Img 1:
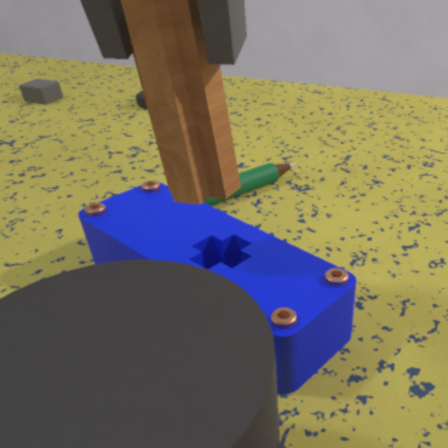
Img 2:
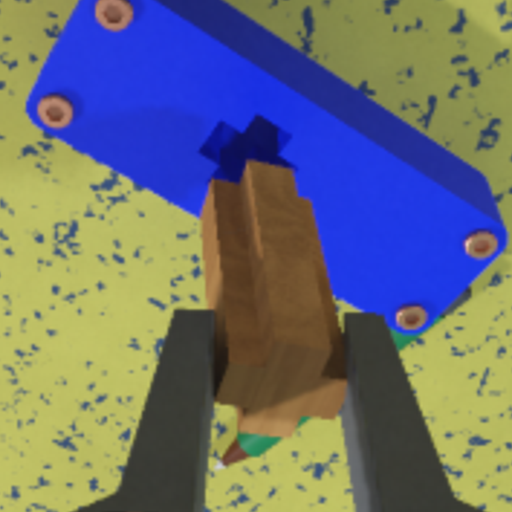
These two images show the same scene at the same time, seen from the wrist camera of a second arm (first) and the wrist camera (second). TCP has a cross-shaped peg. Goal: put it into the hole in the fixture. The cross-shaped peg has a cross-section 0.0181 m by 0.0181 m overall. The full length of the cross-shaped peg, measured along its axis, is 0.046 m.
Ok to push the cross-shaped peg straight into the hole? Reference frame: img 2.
Not yet. Tilt the cross-shaped peg's back end 5.6 degrees left and 3.8 degrees towards the camera, pivoting on its tip. Roll it 17.1 degrees clockwise, as seen from its back end. Move the cross-shaped peg 1 mm left and 2 mm away from the camera. Then push it straight in.

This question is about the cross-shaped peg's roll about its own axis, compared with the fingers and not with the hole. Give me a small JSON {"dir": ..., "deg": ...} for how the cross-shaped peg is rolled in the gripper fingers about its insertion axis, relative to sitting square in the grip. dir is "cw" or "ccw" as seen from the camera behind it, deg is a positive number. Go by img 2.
{"dir": "cw", "deg": 15.6}

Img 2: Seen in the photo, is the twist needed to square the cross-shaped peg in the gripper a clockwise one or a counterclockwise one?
It's a counterclockwise twist.

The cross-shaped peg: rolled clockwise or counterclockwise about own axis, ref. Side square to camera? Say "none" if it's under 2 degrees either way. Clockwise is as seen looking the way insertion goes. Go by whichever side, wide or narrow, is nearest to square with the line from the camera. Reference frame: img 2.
clockwise

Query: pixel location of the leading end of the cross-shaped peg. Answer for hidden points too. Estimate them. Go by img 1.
(205, 189)

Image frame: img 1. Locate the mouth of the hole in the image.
(221, 251)

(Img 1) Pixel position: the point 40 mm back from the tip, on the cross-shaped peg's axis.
(169, 25)

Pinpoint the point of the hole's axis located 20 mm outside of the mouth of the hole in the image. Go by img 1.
(213, 192)

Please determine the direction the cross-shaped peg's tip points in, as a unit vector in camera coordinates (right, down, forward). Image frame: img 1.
[0.07, 0.81, 0.58]

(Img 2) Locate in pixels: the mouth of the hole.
(248, 160)

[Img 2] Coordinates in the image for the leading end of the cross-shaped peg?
(255, 207)

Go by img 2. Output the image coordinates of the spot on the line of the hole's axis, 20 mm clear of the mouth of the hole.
(247, 212)

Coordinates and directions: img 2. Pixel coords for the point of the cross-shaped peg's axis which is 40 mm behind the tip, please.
(279, 363)

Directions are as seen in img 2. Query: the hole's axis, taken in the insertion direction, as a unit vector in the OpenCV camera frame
[-0.01, -0.60, 0.80]

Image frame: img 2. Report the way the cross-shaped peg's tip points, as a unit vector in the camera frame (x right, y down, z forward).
[-0.10, -0.65, 0.75]

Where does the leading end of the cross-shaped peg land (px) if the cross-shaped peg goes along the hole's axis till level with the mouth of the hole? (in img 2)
(256, 150)

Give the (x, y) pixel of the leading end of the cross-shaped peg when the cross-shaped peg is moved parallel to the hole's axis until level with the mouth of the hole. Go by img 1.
(214, 254)

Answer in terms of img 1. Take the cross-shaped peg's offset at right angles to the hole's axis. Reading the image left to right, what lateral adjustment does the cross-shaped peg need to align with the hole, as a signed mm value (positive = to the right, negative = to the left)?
+2 mm

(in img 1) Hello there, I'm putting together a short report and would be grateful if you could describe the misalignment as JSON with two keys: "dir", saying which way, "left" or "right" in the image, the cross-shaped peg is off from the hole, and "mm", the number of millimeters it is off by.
{"dir": "left", "mm": 2}
